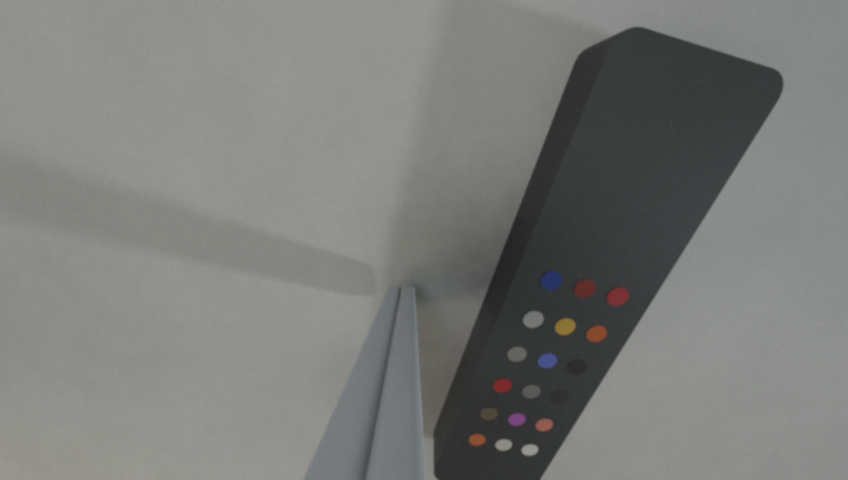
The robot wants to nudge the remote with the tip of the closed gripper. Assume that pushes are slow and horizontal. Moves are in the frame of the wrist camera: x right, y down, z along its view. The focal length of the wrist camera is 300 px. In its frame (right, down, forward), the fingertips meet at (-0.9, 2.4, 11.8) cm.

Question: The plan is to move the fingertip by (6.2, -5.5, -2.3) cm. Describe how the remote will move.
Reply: It slides, and turns clockwise by about 10° (seen from above).

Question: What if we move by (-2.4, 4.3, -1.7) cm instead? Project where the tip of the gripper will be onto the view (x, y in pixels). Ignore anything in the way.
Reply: (326, 438)

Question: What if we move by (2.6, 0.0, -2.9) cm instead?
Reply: (483, 321)

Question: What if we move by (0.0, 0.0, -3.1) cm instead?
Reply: (393, 323)
